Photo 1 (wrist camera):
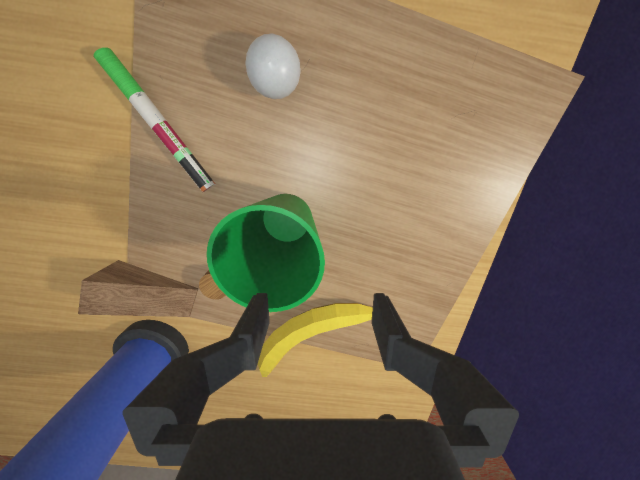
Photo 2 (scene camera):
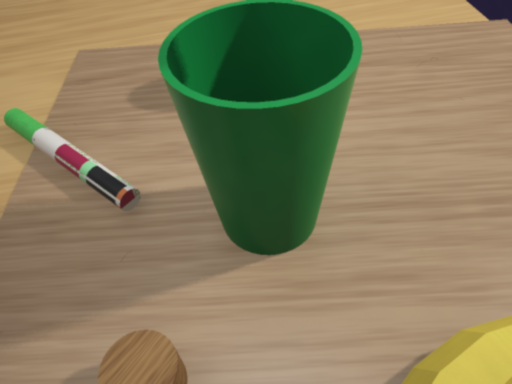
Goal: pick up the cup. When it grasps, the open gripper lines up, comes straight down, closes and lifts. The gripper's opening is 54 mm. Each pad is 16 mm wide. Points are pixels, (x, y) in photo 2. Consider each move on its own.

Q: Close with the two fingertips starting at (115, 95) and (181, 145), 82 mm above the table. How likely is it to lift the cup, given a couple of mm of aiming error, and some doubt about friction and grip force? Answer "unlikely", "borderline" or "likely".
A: unlikely

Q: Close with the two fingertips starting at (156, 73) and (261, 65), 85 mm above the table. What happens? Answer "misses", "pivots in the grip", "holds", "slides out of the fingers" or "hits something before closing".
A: hits something before closing

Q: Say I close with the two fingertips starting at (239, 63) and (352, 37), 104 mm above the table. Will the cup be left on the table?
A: No

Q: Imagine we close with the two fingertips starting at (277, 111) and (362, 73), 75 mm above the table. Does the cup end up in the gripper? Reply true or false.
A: true

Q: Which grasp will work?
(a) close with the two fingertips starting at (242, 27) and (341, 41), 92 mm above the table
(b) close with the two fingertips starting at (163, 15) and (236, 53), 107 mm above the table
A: (b)
